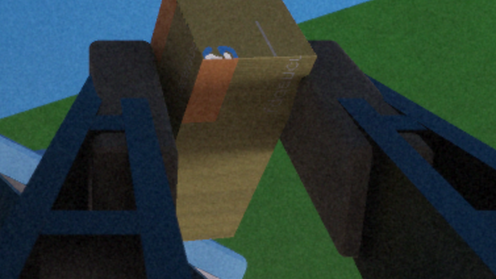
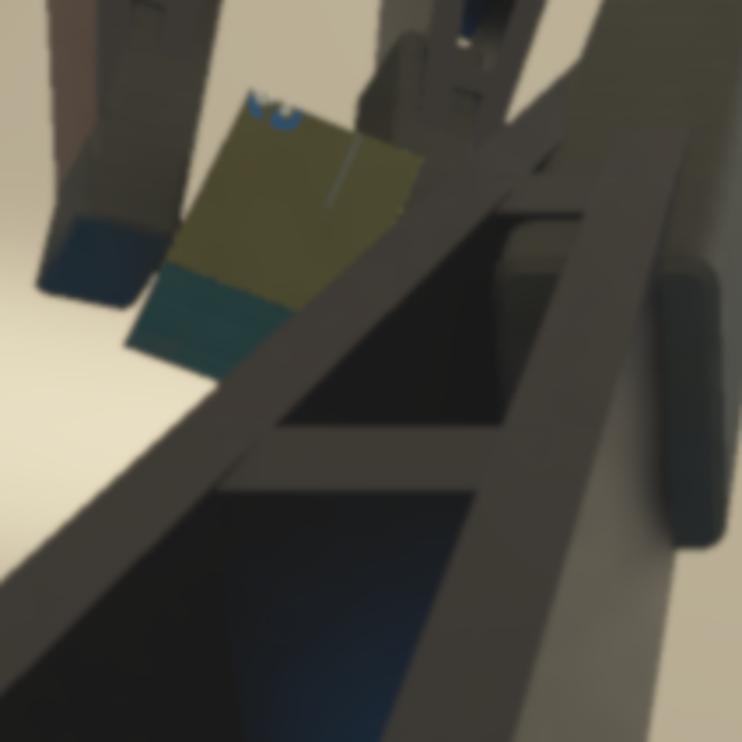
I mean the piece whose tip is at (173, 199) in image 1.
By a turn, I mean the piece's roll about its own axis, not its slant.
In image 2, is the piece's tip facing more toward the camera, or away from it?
toward
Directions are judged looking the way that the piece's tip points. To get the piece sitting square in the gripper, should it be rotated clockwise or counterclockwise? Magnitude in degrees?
10.7° clockwise
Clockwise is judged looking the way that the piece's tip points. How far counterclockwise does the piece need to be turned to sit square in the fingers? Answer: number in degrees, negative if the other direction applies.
-10.7
